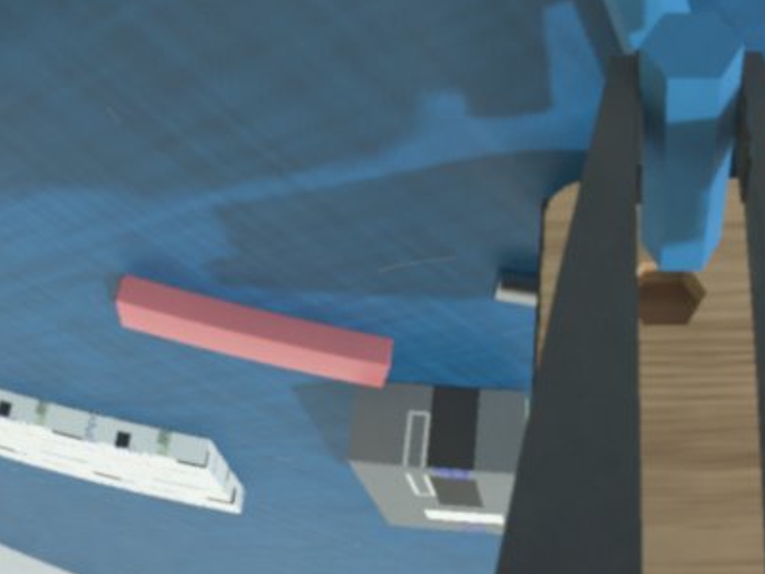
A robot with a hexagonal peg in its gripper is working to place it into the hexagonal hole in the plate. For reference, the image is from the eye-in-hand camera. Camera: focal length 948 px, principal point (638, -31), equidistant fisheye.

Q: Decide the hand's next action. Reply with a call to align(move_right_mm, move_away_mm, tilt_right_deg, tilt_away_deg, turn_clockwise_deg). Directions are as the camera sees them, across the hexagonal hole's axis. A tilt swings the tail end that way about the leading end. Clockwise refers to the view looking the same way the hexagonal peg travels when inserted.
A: align(-1.9, 0.4, 0, 0, 0)
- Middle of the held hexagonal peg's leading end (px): (680, 240)
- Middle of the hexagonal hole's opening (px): (664, 293)
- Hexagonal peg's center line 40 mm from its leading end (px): (691, 57)
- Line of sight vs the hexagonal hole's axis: 28.0°
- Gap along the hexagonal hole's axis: 17.4 mm
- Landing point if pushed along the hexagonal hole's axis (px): (676, 295)
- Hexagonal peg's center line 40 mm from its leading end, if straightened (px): (690, 57)
